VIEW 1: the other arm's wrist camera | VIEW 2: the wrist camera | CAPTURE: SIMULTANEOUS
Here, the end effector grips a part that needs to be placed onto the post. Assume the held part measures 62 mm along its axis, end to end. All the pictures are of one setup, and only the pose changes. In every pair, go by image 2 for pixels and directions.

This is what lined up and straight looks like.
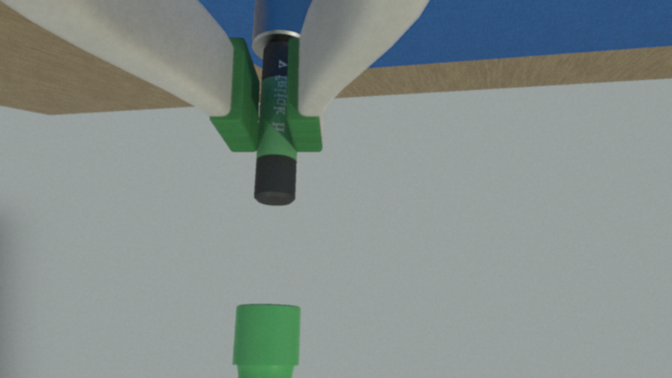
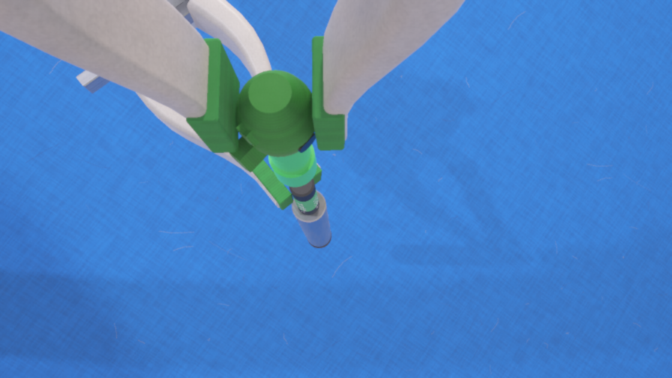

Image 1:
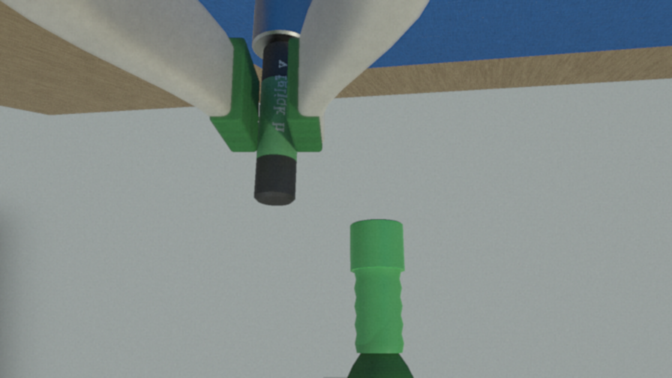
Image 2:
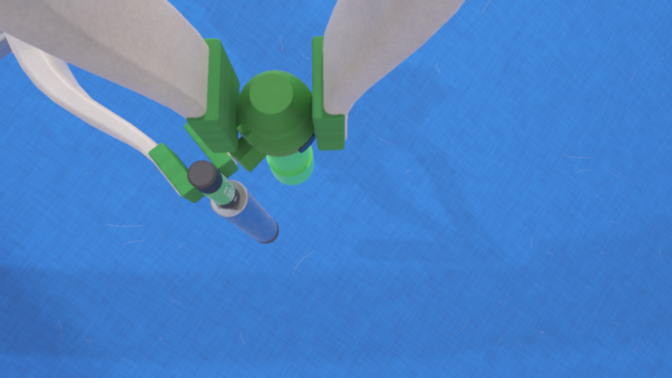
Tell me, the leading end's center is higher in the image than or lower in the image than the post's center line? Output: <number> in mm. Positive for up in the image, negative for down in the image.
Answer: 2.9
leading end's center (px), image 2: [292, 164]
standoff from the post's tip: 1.3 mm

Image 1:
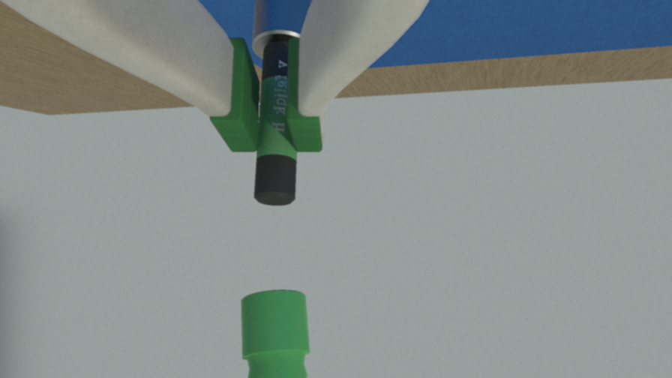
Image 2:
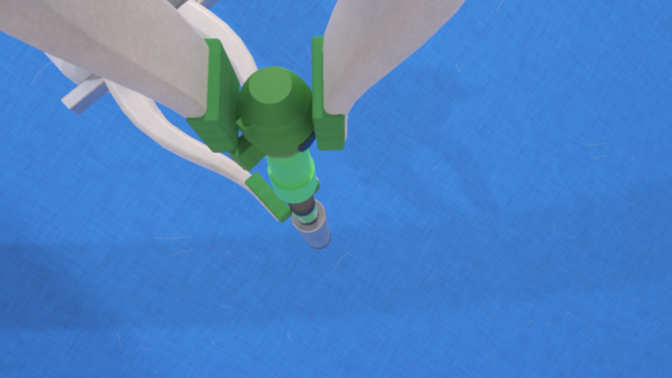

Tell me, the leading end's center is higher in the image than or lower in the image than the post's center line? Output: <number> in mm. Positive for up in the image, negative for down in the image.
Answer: 1.7
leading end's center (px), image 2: [294, 183]
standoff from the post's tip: 23.8 mm
